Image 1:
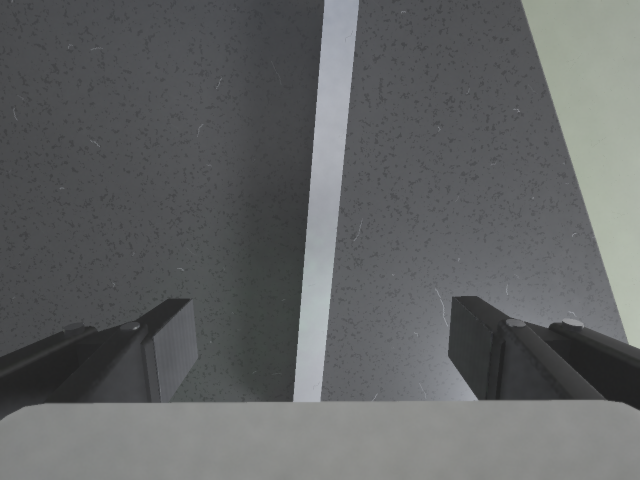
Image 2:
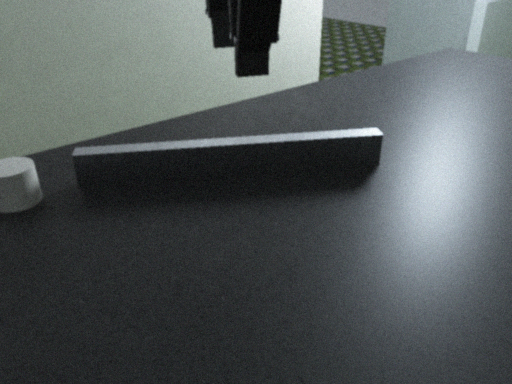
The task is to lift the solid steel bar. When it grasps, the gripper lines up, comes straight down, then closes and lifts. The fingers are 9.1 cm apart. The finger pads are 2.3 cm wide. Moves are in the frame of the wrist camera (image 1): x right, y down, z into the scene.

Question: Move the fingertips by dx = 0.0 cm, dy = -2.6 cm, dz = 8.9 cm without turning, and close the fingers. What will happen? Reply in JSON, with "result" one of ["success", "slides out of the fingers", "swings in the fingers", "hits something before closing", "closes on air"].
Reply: {"result": "success"}

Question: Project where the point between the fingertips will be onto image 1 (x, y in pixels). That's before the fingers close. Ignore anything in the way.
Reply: (322, 248)

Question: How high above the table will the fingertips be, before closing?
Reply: 0.9 cm

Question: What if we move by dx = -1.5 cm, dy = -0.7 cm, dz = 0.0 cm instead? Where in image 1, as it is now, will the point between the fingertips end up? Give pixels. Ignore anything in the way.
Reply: (281, 308)

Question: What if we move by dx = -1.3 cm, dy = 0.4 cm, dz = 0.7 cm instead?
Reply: (287, 332)

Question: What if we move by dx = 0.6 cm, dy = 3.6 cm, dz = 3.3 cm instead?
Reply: (335, 388)

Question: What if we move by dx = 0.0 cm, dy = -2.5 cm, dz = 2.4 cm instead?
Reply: (321, 254)

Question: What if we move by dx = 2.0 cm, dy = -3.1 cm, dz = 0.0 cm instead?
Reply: (377, 242)

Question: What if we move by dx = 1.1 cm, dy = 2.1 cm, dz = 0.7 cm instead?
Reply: (351, 378)
